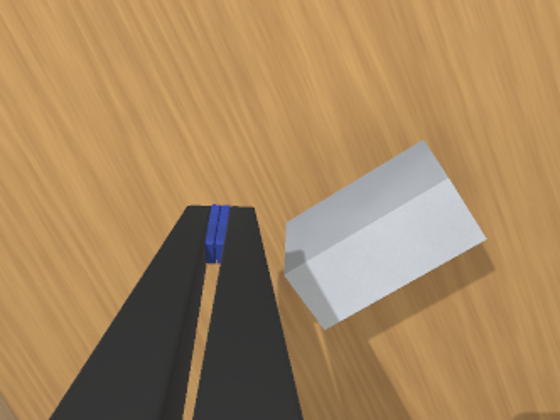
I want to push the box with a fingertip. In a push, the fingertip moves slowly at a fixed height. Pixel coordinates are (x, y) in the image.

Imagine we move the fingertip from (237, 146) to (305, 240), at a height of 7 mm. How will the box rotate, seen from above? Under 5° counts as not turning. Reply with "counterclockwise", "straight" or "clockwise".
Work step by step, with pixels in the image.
In the image, it goes mostly down.
The center of mass is at (376, 229). Projected to the push's height, it's at (372, 214).
The push's line passes left of the center of mass.
Pushing down, left of the center of mass, turns it counterclockwise.
Answer: counterclockwise
